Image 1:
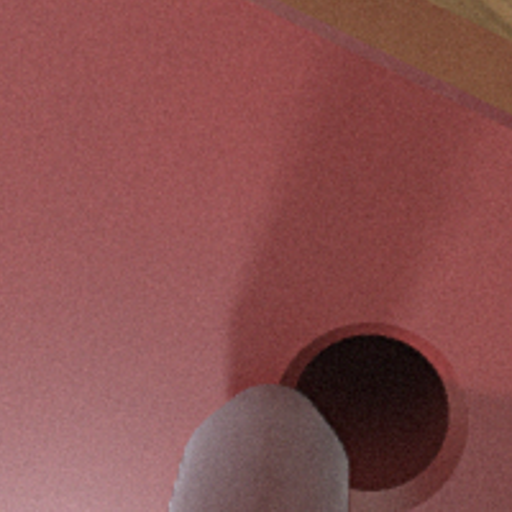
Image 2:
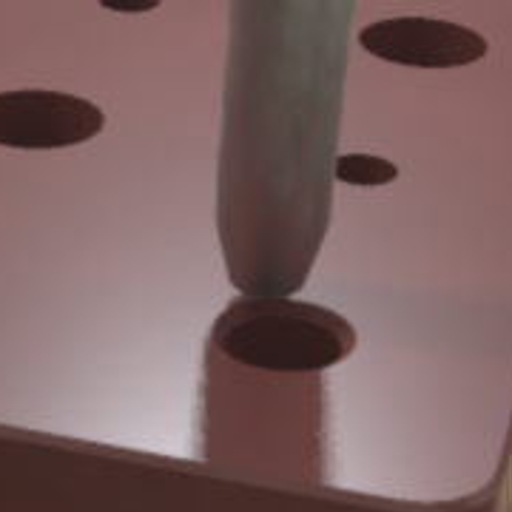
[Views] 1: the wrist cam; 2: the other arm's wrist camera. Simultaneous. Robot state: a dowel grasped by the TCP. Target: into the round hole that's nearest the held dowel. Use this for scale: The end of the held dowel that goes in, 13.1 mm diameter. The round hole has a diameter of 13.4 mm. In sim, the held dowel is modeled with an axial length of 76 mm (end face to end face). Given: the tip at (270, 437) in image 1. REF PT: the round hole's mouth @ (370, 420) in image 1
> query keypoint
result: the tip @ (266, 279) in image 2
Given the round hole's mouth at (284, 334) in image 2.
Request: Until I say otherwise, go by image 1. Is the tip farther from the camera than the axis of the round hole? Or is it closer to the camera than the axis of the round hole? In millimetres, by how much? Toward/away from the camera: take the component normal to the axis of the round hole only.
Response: 0.9 mm farther
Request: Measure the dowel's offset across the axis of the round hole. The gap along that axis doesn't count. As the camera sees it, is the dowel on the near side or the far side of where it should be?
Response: the far side
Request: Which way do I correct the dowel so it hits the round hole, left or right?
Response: right
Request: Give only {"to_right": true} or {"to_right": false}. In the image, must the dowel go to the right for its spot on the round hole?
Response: {"to_right": true}
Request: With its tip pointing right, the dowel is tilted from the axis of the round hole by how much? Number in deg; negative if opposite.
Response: 0
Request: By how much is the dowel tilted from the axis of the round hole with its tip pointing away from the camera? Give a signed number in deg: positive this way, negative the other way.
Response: 0
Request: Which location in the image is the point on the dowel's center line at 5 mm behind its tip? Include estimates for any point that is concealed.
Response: (266, 465)
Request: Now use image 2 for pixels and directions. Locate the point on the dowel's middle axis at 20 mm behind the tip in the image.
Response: (281, 114)
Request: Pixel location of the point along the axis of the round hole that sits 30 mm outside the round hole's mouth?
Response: (308, 78)
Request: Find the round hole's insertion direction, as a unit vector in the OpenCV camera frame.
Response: [-0.03, 0.77, 0.64]
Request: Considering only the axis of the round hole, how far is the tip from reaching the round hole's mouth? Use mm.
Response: 2.5 mm
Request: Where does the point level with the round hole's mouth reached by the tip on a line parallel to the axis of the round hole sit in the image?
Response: (264, 298)
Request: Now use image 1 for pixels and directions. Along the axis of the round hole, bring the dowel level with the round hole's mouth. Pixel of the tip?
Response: (271, 424)
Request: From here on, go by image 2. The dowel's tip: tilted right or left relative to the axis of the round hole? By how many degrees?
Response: 0°
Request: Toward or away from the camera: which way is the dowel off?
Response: Away from the camera
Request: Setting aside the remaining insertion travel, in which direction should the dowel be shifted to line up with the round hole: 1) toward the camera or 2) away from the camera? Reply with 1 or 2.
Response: 1
